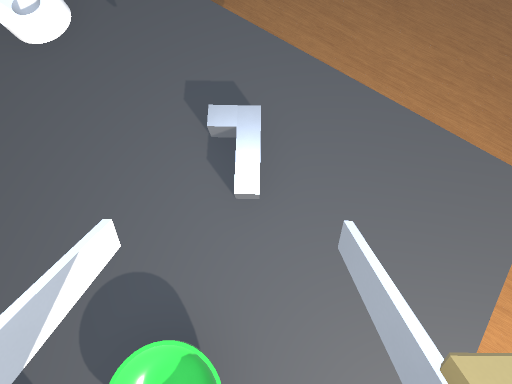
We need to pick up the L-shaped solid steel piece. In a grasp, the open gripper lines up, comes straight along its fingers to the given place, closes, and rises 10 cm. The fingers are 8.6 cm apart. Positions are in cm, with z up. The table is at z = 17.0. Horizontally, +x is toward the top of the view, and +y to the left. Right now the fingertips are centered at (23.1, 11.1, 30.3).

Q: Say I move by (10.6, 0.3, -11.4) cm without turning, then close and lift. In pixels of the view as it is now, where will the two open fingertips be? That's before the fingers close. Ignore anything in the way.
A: (197, 127) and (285, 128)

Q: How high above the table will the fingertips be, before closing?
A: 1.9 cm

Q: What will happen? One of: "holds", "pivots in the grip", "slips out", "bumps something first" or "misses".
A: holds
